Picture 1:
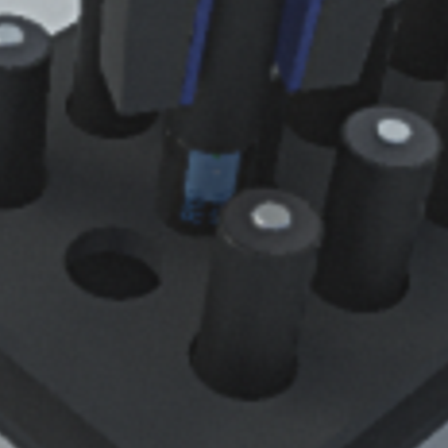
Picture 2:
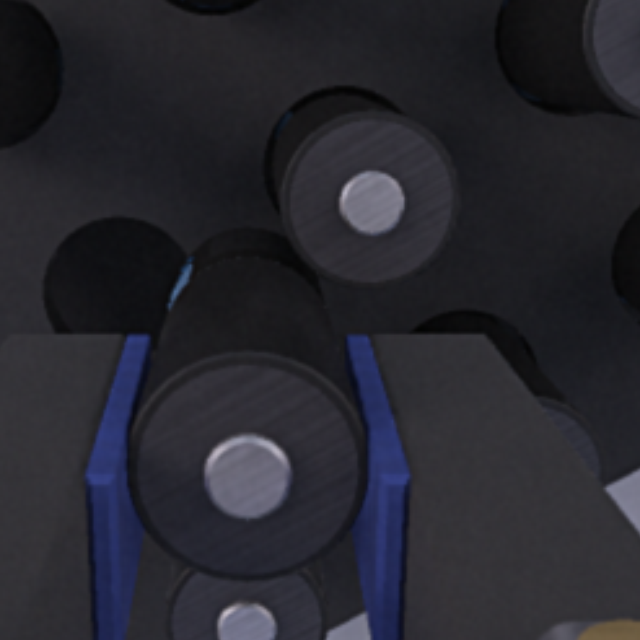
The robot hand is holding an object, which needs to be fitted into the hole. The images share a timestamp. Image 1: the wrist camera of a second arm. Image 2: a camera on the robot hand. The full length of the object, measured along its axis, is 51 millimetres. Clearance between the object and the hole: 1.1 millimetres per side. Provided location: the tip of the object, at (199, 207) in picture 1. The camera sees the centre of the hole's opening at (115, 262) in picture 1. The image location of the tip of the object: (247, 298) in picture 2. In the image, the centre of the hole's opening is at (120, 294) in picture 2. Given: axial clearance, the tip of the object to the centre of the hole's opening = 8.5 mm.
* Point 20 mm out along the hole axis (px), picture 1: (125, 171)
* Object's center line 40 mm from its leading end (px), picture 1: (232, 6)
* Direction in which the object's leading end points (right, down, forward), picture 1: [0.03, 0.72, 0.69]
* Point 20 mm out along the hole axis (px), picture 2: (97, 338)
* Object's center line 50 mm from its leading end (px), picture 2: (247, 472)
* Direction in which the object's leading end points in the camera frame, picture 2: [0.00, -0.24, 0.97]
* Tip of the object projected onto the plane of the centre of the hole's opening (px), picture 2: (247, 282)
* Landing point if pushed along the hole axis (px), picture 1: (193, 245)
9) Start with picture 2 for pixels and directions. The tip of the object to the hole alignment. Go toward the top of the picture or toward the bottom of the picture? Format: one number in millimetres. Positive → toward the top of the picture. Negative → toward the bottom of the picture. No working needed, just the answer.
-1.2
